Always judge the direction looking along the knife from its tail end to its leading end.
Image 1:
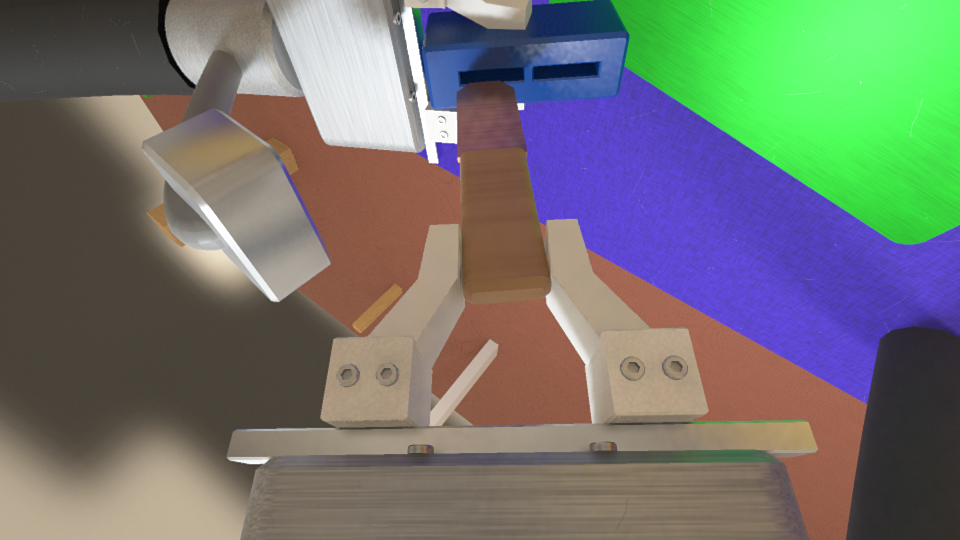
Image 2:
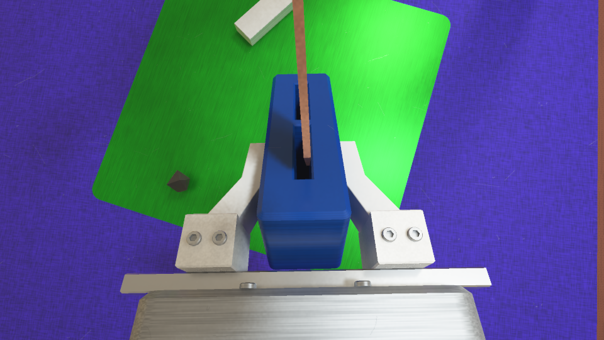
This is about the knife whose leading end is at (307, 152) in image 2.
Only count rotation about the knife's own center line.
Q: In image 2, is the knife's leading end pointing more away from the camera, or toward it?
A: away
